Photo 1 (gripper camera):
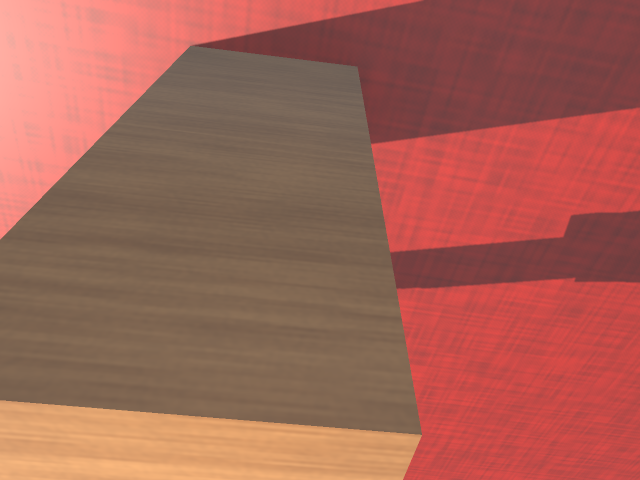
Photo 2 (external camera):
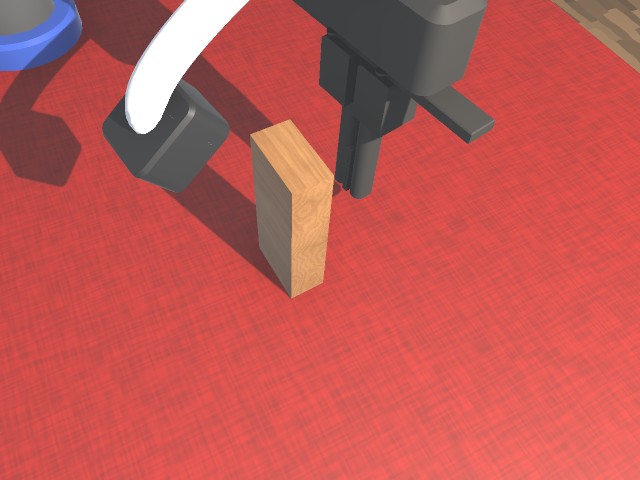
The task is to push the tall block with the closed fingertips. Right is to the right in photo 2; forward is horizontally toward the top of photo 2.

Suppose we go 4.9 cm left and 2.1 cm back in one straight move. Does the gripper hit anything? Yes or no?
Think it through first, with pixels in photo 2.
Path of the gripper's tip: (352, 184) to (269, 210)
Height above the table: 2.0 cm to 2.0 cm
After 3.4 cm, a finger hits the tall block at (289, 133).
Answer: Yes
